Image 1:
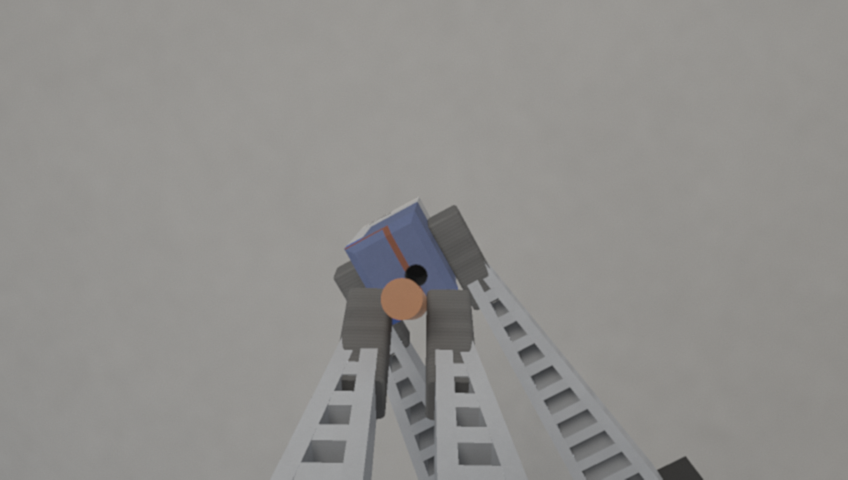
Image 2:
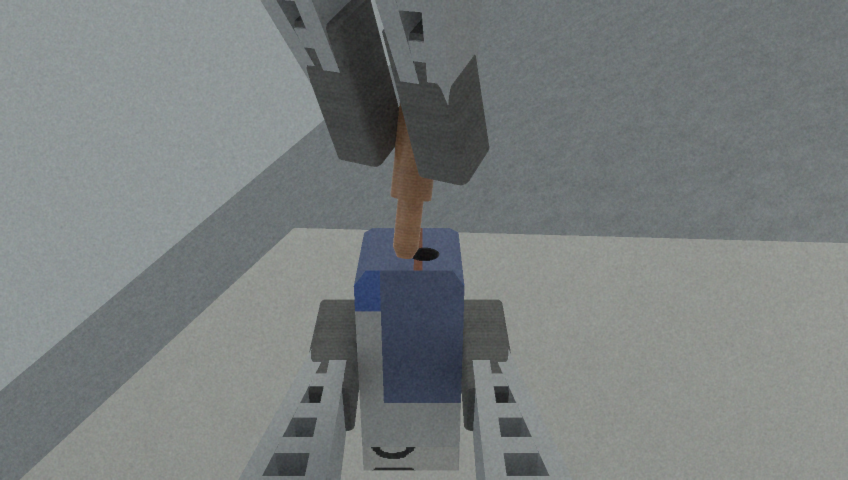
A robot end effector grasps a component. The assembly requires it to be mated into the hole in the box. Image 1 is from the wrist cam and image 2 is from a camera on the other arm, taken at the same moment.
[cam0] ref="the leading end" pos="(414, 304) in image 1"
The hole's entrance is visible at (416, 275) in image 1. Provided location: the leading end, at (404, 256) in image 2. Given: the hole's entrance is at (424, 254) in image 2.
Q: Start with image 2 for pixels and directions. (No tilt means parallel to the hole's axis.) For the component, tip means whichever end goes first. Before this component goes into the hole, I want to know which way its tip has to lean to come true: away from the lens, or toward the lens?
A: Away from the lens

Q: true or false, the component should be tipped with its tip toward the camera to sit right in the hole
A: false

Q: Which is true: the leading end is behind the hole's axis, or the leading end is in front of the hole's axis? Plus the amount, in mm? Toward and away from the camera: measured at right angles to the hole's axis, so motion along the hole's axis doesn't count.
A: 6 mm in front

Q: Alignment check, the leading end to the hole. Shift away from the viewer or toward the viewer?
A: Away

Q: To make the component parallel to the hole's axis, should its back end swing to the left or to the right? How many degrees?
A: 6 degrees left

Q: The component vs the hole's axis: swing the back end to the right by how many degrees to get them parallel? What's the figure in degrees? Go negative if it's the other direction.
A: -6
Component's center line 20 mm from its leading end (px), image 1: (409, 302)
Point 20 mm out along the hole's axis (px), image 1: (413, 293)
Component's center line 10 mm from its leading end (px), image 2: (410, 202)
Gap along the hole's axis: 2 mm
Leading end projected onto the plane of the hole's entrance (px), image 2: (404, 268)
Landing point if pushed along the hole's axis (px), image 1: (414, 302)
